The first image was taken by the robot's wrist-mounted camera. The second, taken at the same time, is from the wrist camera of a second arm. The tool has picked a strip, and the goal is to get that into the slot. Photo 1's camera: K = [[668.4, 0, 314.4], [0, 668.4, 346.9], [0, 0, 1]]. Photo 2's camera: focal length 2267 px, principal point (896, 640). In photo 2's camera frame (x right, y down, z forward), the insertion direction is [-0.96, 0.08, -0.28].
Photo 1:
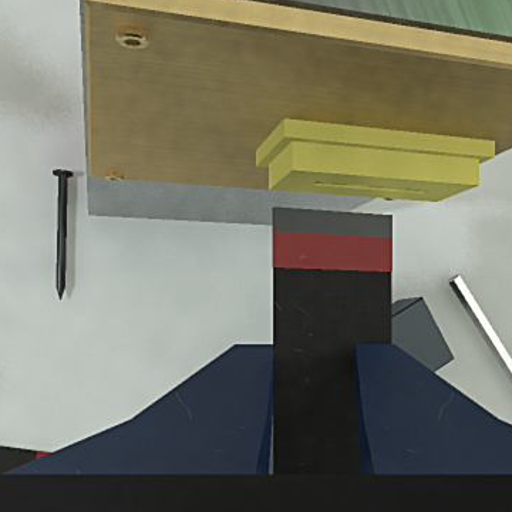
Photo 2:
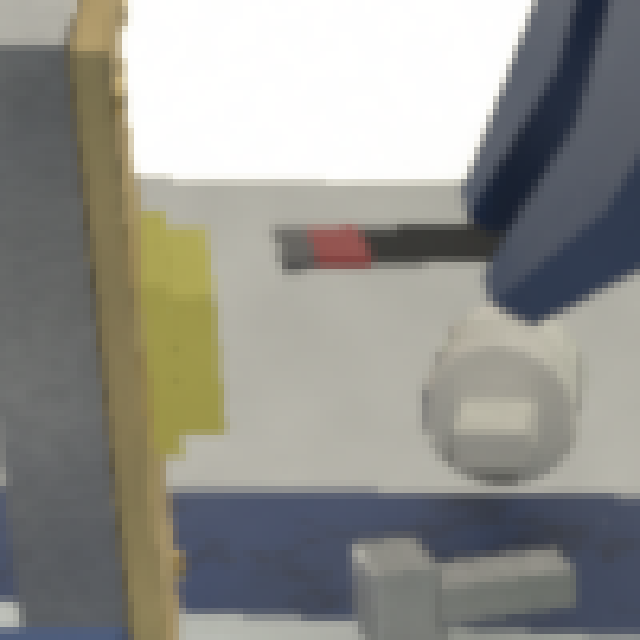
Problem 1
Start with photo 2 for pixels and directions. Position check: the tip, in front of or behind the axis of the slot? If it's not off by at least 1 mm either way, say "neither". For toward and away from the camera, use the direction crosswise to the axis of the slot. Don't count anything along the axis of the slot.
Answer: In front
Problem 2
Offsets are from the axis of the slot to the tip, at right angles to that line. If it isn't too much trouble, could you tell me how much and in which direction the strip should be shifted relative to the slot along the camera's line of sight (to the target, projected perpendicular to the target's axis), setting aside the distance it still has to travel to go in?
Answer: 14.7 mm away from the camera
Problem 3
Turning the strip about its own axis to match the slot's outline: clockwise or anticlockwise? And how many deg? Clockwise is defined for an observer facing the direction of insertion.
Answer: Anticlockwise, 2°
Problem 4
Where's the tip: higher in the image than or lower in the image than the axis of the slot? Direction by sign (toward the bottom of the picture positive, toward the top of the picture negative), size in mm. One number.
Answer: -8.9
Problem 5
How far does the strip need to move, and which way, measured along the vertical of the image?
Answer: 8.9 mm toward the bottom
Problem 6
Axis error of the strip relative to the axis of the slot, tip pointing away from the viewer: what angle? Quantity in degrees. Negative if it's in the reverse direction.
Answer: 0
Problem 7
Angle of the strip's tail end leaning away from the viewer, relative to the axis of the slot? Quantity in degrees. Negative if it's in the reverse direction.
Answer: 0
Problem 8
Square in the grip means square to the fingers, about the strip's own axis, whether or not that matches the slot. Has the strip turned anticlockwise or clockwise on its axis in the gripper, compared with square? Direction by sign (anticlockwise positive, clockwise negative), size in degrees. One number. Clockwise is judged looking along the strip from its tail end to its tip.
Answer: -20
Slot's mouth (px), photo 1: (372, 187)
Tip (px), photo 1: (334, 211)
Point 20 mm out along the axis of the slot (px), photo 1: (372, 290)
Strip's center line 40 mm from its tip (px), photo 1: (334, 444)
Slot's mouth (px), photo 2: (216, 325)
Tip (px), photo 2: (277, 248)
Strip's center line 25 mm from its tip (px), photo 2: (490, 241)
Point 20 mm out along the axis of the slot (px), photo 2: (380, 318)
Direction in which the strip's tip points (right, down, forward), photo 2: [-0.96, 0.08, -0.28]
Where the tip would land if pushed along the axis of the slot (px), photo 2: (210, 251)
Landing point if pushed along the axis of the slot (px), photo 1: (334, 167)
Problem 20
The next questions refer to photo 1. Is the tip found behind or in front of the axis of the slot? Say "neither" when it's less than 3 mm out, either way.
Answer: In front
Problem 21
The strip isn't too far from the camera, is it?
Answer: No, it isn't.
